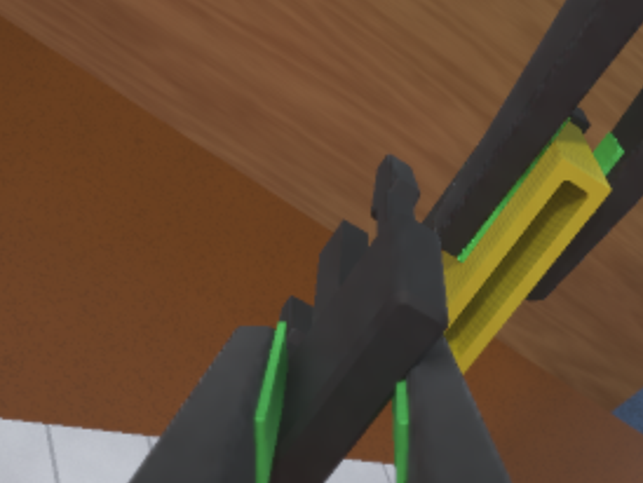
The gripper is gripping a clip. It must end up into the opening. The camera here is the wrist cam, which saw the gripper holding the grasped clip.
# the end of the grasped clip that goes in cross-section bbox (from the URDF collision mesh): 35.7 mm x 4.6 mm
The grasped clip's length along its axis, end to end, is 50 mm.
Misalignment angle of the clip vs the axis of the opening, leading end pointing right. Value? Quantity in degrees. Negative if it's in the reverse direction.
1
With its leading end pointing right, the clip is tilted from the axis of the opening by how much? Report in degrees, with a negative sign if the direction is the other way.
1
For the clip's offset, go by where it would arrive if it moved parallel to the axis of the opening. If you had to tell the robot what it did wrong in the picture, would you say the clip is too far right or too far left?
I'd say it's too far left.
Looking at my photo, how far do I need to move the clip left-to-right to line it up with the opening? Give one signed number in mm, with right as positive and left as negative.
+25.4 mm
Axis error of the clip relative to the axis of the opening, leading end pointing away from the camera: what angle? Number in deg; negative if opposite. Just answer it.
-1
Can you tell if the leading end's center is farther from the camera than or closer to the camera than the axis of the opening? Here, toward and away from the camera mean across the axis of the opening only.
closer
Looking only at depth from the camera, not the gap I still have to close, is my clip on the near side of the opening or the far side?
It's on the near side.
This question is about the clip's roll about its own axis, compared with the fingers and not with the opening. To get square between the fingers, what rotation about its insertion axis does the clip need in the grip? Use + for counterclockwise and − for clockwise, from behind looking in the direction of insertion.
32°
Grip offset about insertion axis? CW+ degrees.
+32°
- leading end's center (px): (344, 242)
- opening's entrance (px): (508, 274)
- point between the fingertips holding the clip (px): (339, 353)
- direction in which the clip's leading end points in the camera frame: [0.01, -0.55, 0.83]
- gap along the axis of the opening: 3.9 mm
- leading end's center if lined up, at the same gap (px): (511, 285)
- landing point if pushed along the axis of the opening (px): (344, 232)
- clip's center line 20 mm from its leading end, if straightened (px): (341, 302)
